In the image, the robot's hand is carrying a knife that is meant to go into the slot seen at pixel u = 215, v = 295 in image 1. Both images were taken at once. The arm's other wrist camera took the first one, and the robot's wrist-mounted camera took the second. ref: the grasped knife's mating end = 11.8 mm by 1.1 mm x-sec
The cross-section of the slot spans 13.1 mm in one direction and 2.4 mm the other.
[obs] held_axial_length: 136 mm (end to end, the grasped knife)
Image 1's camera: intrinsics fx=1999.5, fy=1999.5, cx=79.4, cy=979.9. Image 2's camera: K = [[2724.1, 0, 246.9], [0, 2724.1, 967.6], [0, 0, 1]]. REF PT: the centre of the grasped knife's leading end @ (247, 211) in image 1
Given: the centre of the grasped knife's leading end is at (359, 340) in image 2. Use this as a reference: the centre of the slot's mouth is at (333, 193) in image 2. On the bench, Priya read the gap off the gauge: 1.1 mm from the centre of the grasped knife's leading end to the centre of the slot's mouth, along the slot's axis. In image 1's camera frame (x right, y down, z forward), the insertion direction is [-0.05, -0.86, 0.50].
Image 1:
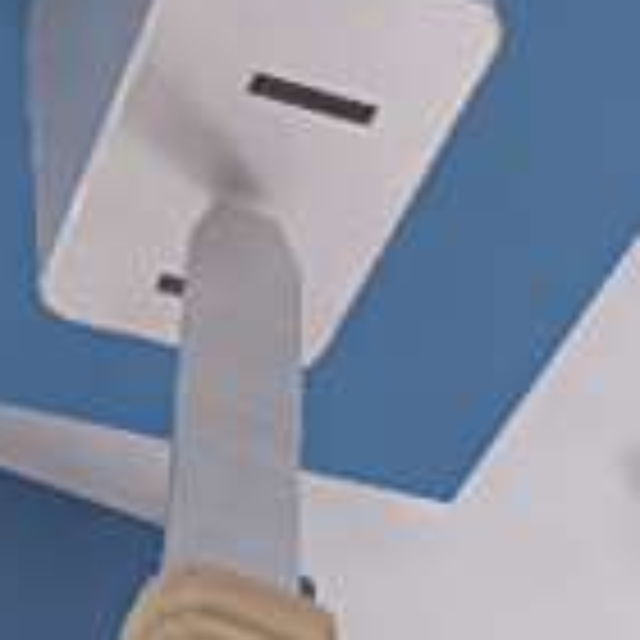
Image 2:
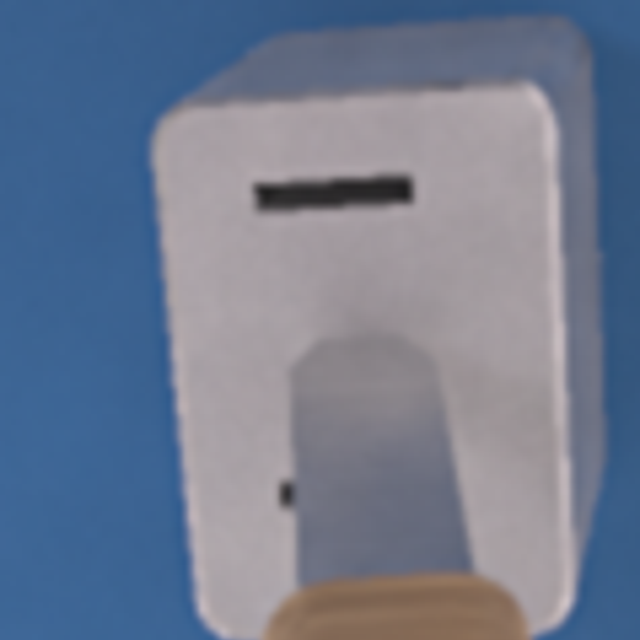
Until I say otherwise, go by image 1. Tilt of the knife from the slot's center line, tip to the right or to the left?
Right

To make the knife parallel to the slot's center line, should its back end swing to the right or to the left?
Right

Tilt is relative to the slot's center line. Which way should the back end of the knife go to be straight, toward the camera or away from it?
Away from the camera, by 10°.

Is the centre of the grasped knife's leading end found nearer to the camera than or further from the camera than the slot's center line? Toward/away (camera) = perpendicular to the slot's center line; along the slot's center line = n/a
Nearer

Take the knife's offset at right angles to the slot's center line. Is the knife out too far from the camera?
No

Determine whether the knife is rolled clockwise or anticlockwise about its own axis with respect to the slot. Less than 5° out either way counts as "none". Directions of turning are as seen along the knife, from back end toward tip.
none

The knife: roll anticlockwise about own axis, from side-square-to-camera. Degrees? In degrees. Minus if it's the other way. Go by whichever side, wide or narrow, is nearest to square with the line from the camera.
-22
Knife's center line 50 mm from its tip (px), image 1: (233, 519)
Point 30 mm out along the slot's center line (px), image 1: (239, 505)
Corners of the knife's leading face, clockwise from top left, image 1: (217, 197), (278, 221), (276, 226), (215, 201)
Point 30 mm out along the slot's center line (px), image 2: (271, 264)
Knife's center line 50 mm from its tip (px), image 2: (385, 576)
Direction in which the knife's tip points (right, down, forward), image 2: [0.00, -0.51, 0.86]
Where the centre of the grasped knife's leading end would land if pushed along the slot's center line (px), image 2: (361, 337)
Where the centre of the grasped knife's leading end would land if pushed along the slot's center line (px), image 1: (246, 204)

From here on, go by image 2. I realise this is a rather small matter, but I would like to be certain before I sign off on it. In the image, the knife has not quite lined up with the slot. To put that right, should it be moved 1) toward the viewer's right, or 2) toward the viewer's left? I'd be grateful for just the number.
2

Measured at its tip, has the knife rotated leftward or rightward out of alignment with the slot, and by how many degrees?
Leftward, 10°

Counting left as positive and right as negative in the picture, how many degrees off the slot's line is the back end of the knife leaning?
-10°
